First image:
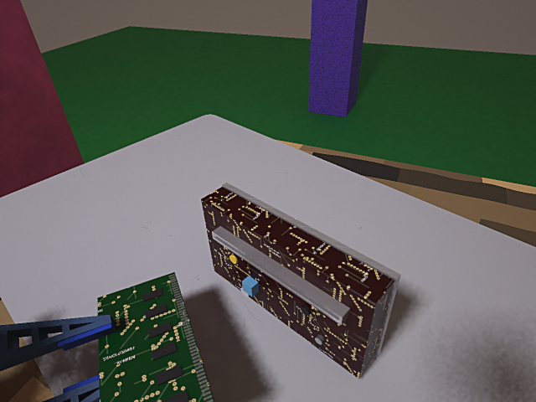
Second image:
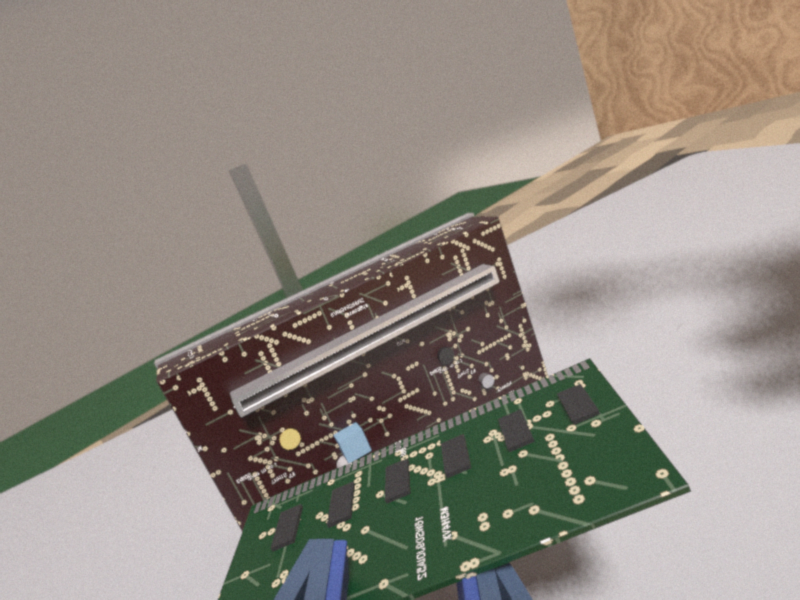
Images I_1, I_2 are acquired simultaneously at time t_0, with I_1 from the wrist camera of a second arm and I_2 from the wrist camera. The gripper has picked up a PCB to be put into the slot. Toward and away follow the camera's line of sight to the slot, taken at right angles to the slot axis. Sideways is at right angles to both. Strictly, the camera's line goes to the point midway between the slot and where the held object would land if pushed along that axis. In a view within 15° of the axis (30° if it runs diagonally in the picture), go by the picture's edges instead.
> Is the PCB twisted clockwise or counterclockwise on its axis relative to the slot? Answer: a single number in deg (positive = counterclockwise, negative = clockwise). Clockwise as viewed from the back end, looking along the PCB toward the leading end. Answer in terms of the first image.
7
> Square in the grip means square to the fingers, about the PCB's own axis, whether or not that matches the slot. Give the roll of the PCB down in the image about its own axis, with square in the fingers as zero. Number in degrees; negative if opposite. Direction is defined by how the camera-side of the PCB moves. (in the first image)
-26
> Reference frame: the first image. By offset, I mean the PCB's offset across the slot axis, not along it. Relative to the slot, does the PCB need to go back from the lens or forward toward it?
Forward toward the lens, 15 mm.
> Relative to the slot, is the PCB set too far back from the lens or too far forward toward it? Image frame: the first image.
Too far back from the lens, 15 mm.
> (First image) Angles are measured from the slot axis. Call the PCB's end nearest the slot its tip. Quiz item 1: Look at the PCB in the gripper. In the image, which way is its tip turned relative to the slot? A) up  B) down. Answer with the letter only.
B
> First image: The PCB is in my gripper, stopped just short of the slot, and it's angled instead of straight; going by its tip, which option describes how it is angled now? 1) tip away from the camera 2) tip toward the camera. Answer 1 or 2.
2
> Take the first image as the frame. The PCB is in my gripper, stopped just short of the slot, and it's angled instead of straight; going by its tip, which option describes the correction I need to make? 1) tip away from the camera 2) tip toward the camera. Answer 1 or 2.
1
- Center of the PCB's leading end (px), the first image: (191, 326)
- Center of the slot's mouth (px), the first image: (268, 272)
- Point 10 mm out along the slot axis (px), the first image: (256, 283)
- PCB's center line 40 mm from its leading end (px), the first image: (111, 356)
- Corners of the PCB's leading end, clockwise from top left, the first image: (175, 274), (213, 398), (214, 401), (175, 276)
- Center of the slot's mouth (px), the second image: (376, 336)
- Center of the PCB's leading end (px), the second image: (413, 437)
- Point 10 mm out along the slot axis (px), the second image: (387, 343)
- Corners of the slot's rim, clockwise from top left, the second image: (242, 400), (489, 273), (491, 281), (247, 408)
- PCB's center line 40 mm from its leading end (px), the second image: (420, 565)
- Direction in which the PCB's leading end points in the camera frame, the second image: [0.00, -0.33, 0.94]
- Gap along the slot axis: 47 mm
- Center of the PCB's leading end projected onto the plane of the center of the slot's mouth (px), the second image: (354, 381)
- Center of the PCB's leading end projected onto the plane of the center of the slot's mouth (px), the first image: (253, 274)
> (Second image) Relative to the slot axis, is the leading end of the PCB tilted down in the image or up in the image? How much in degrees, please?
Up, 9°
